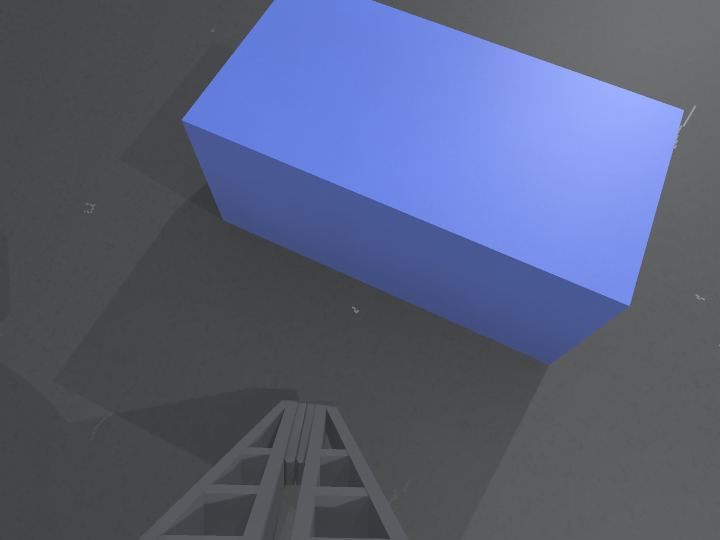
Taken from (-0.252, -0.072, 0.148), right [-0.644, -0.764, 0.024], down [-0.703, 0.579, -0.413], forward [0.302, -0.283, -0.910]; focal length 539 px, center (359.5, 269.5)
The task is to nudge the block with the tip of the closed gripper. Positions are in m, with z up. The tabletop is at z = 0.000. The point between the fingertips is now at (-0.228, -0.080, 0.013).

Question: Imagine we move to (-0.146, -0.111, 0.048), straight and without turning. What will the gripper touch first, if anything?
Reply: The block

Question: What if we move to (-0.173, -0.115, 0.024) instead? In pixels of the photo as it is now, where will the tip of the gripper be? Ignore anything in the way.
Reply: (283, 167)

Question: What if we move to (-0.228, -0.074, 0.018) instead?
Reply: (288, 422)
